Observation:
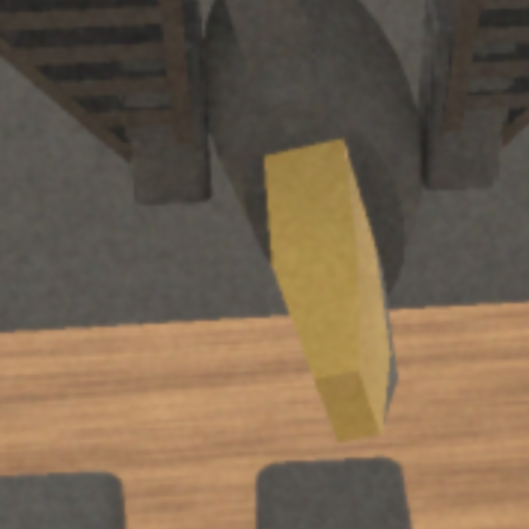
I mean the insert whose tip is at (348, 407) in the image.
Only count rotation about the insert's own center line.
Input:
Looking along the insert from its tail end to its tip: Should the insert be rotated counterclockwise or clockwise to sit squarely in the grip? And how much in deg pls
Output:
counterclockwise, 13.5°
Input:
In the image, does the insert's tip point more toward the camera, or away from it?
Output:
toward
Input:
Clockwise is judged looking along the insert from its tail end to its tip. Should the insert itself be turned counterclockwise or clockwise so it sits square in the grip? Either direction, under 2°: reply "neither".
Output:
counterclockwise
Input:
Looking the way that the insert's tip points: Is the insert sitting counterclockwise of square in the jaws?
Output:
no
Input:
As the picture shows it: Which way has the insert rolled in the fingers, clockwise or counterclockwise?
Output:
counterclockwise
